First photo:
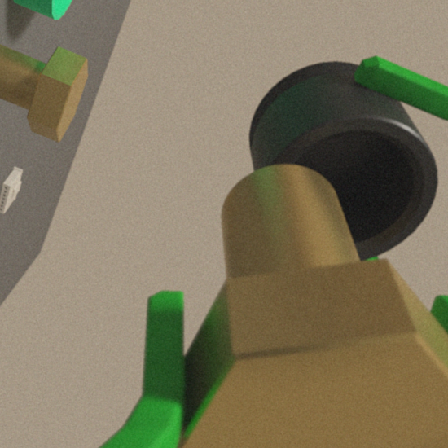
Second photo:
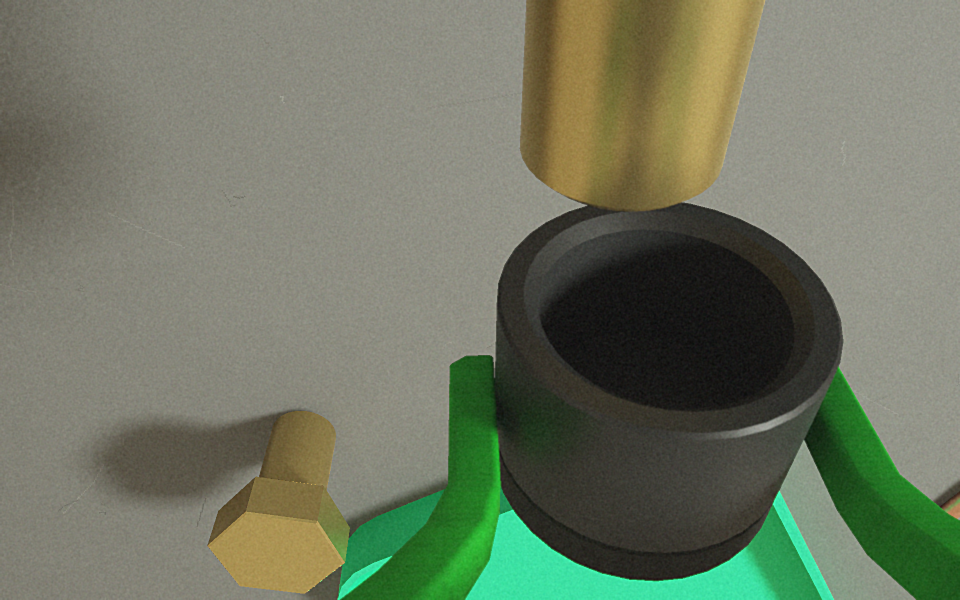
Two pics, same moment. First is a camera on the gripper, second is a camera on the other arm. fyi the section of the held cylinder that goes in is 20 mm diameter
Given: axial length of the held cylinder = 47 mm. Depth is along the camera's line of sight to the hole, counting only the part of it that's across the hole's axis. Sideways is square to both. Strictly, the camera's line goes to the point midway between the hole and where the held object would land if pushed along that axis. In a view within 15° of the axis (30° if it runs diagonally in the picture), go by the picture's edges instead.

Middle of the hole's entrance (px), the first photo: [348, 197]
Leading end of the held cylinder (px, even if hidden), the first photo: [278, 211]
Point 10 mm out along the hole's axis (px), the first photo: [360, 229]
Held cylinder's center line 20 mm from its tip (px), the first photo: [295, 288]
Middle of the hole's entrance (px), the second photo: [666, 298]
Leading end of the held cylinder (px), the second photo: [618, 157]
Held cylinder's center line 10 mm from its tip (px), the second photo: [632, 65]
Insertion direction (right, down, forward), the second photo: [0.00, 0.72, 0.69]
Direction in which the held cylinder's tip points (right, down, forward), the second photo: [0.00, 0.72, 0.69]
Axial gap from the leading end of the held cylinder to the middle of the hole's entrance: 6.9 mm
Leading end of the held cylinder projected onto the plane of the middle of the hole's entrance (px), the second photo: [610, 212]
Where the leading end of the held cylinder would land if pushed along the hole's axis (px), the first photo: [274, 190]
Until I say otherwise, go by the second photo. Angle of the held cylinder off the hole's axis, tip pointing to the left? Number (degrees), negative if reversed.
0
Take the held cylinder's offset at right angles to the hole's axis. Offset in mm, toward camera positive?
-11.9 mm
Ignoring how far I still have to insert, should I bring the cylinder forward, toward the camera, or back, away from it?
I should bring it forward.
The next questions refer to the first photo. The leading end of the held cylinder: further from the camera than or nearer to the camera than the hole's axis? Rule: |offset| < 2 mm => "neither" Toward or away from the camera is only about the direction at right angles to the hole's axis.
Nearer
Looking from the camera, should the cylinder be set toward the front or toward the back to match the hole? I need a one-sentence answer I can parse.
It should be set toward the back.
